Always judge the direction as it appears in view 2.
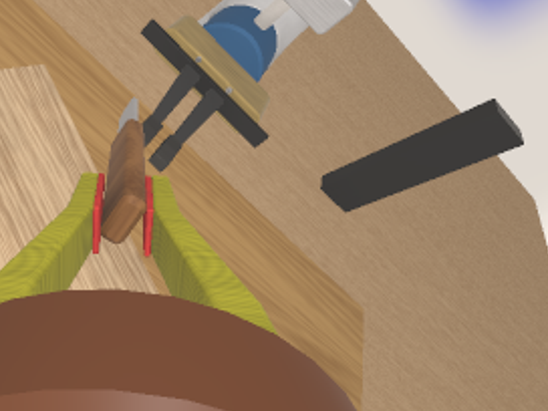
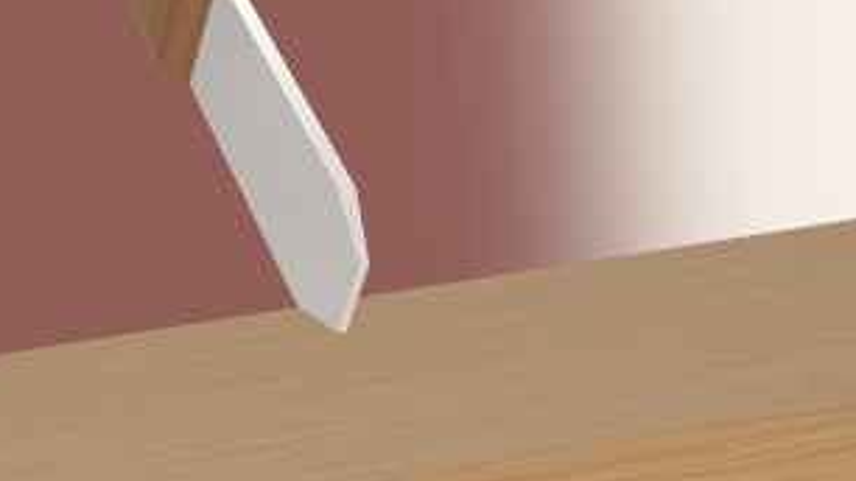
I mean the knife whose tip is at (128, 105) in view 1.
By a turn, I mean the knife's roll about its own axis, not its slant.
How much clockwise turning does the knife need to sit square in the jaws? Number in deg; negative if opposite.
29.5

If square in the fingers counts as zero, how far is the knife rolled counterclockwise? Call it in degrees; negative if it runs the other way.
29.5
